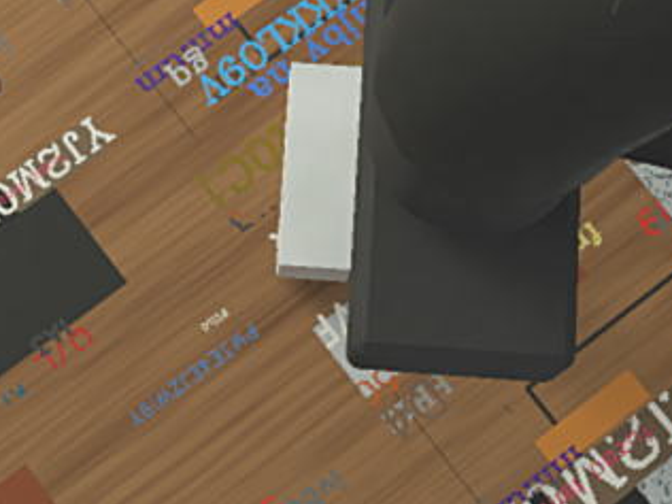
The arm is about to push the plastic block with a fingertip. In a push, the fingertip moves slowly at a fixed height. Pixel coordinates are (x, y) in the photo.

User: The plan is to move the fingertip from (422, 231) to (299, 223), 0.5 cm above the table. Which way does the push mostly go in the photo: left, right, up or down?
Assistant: left

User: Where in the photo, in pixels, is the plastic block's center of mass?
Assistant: (319, 172)

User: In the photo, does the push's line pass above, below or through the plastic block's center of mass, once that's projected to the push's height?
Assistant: Below it

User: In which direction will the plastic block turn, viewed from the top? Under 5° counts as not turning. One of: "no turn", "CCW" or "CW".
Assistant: CW
